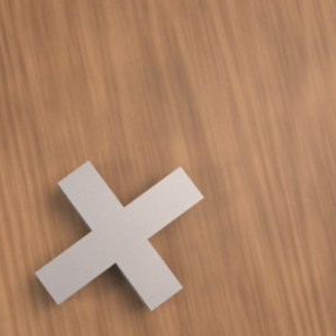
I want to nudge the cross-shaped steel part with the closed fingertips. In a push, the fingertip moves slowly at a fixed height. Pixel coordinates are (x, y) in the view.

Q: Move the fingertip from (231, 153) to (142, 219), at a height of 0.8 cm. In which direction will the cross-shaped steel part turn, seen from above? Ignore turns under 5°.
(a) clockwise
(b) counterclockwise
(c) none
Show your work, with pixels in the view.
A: In the view, it goes mostly left.
The center of mass is at (118, 235).
The push's line passes through the center of mass.
Pushing left, through the center of mass, slides it with almost no turn.
Answer: c
